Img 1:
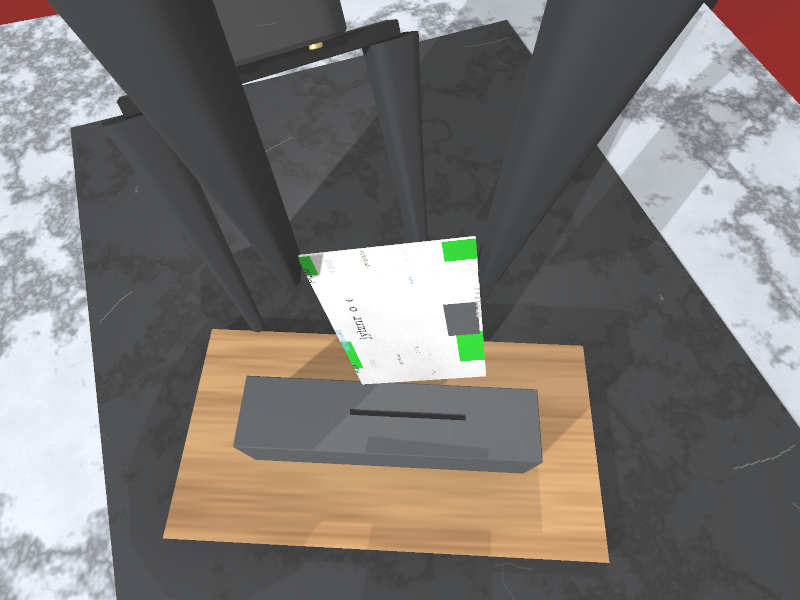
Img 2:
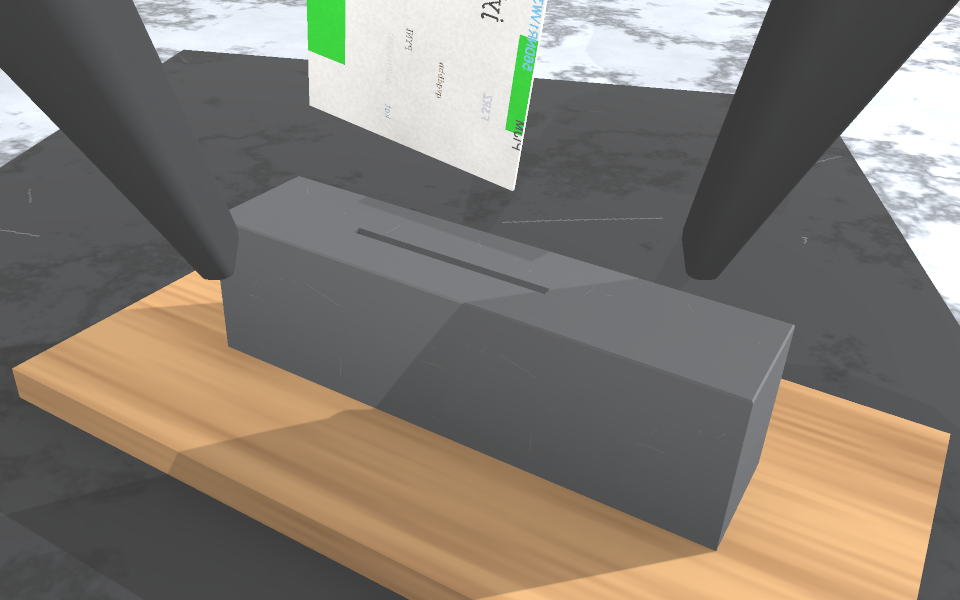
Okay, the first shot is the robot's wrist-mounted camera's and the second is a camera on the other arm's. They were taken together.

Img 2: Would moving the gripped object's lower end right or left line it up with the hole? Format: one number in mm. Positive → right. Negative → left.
9.5
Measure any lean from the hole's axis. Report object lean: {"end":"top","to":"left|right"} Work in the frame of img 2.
{"end":"top","to":"right"}
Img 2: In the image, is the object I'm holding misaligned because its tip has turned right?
No
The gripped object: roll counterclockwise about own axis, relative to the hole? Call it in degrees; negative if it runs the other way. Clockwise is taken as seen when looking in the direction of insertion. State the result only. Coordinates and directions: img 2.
3
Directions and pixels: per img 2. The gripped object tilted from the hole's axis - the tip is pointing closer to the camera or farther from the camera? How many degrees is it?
Farther, 14°
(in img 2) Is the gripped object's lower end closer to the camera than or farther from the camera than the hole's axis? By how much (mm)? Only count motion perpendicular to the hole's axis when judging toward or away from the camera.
Closer, 3.8 mm
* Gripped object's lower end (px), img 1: (423, 379)
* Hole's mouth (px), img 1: (407, 414)
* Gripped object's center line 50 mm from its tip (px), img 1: (404, 314)
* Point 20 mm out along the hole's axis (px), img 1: (408, 404)
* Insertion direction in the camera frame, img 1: [0.00, 0.44, 0.90]
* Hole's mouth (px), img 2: (446, 259)
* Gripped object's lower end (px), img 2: (408, 146)
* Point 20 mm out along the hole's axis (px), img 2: (448, 184)
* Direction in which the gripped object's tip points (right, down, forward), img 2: [-0.11, 0.71, 0.70]
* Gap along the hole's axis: 30.8 mm
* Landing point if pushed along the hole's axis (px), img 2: (408, 265)
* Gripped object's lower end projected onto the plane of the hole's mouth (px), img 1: (420, 398)
